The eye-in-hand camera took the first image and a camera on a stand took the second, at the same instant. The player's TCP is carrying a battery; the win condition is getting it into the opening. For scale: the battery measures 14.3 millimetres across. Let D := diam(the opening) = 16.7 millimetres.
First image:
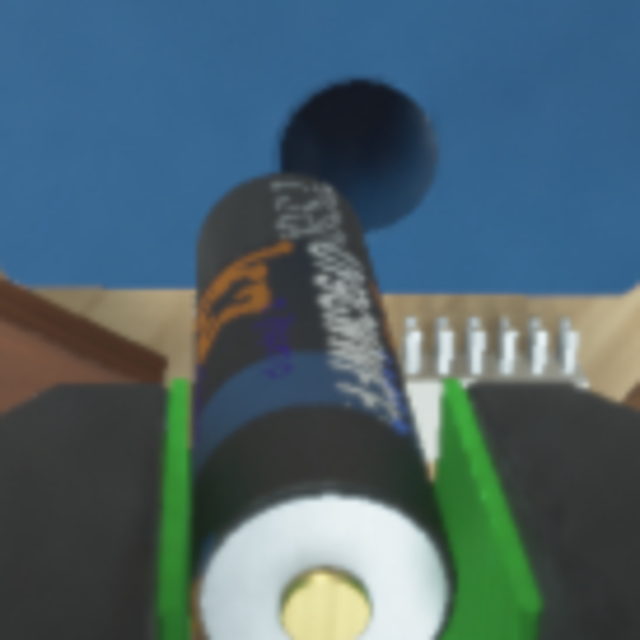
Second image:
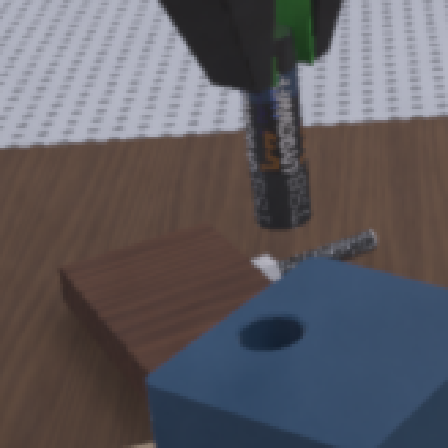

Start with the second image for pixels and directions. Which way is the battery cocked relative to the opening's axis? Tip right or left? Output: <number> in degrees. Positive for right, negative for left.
1
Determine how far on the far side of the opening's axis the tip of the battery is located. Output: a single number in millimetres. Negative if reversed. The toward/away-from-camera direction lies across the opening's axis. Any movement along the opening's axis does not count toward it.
7.3
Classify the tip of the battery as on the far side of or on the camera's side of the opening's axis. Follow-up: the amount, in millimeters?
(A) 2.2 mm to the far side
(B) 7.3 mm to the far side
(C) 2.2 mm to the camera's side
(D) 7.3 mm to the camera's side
B
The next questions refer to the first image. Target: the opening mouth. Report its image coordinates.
(360, 160)
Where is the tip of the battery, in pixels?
(280, 252)
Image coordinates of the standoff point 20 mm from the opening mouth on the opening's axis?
(382, 225)
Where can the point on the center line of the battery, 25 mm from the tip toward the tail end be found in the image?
(297, 386)
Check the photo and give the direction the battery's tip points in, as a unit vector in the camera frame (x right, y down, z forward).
[-0.03, -0.38, 0.92]
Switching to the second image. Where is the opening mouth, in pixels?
(271, 331)
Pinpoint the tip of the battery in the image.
(284, 218)
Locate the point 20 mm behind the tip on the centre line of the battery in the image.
(276, 146)
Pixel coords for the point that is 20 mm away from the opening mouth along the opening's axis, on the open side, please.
(263, 260)
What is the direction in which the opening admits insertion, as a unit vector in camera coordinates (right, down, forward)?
[0.05, 0.95, 0.31]
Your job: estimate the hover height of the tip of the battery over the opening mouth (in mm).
27.2
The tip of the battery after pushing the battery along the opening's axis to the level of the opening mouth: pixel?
(293, 314)
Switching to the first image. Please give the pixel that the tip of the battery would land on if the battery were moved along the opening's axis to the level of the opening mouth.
(268, 158)
